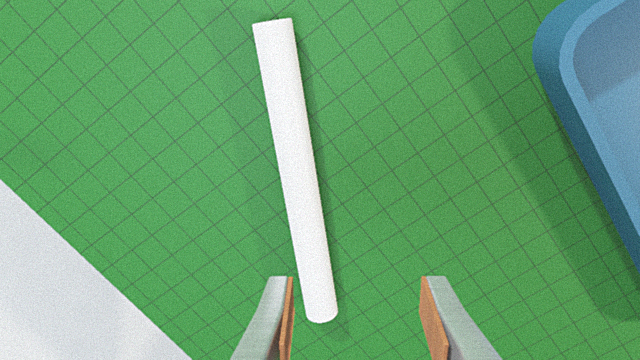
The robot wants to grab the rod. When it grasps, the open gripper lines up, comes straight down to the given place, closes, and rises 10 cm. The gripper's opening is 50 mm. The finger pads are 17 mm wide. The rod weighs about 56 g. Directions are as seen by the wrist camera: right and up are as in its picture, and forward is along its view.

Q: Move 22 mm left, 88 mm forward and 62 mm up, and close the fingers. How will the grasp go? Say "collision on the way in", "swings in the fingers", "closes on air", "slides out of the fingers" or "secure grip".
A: secure grip
